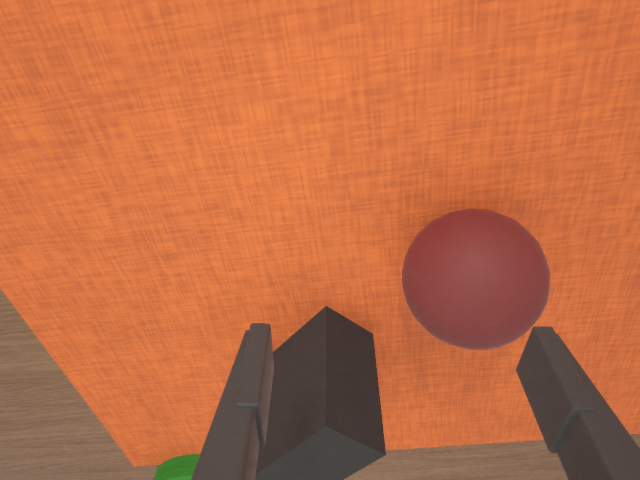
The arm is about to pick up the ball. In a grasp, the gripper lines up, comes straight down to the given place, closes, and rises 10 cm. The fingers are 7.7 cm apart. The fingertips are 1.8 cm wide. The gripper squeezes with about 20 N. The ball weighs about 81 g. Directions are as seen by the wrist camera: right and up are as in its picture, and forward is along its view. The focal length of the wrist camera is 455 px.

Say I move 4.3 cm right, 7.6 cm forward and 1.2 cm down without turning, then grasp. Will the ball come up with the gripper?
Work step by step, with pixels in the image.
Open fingertips: (380, 334) and (543, 336)
Their height above the table: 4.2 cm
Way in: clear.
The fingers overlap it by 1.6 cm from their tips.
They meet a corner or a slope.
That's too steep for friction to hold.
Answer: No
